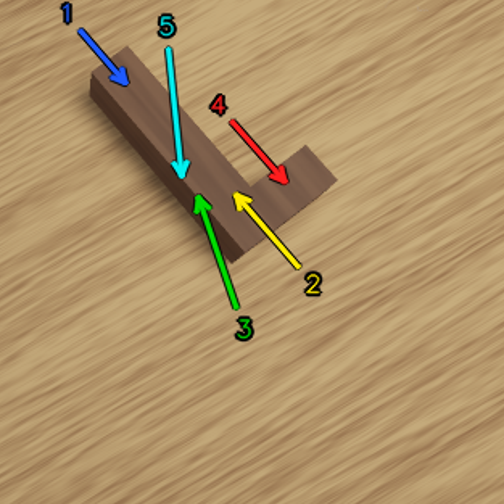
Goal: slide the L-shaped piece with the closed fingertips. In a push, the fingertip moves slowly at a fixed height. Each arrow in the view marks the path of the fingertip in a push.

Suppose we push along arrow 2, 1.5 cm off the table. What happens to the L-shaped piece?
It slides along with almost no turn.
